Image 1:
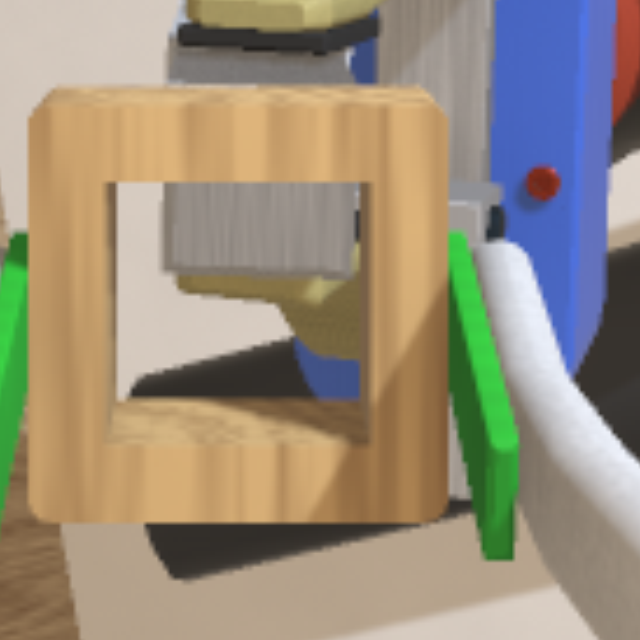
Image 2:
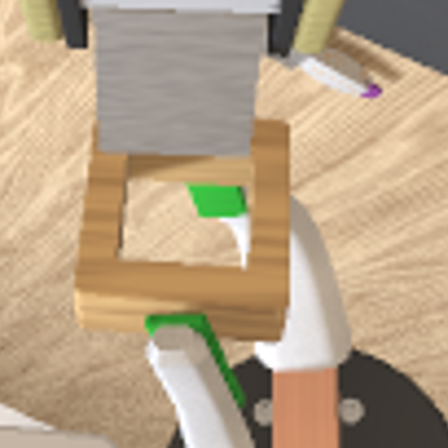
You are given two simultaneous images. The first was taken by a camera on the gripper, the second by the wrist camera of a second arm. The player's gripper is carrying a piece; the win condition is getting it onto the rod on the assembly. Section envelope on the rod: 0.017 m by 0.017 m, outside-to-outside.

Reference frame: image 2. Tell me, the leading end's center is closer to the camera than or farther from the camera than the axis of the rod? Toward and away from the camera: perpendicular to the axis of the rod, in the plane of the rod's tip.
farther

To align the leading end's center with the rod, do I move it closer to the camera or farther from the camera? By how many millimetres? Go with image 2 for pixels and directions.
1.9 mm closer

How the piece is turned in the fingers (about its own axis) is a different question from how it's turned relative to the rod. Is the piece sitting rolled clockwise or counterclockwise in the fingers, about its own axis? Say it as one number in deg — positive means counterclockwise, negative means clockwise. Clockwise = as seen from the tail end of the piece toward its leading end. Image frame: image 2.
0

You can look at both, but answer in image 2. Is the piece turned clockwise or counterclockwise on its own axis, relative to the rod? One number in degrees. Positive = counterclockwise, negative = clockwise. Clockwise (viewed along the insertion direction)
2

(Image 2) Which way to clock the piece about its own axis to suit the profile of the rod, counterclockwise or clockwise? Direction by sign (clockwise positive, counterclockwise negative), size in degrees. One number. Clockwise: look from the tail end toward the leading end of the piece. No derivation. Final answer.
2

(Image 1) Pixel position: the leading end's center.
[238, 278]

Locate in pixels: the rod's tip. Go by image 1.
[259, 183]

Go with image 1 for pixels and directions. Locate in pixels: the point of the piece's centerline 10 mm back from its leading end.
[238, 312]

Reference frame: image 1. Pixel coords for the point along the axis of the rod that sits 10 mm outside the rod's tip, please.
[261, 205]

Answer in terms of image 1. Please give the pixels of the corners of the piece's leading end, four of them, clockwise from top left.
[43, 85], [432, 85], [431, 470], [45, 470]

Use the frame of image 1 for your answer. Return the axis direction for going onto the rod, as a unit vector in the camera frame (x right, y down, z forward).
[0.00, -0.04, 1.00]

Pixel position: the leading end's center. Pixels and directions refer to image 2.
[187, 201]

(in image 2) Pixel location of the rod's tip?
[176, 96]

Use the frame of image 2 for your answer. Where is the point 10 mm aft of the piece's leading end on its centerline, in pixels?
[185, 236]

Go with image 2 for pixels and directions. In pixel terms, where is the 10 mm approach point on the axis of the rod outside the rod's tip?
[174, 141]

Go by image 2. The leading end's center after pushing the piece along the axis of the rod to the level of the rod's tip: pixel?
[193, 84]

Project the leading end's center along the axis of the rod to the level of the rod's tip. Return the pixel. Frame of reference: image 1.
[238, 205]
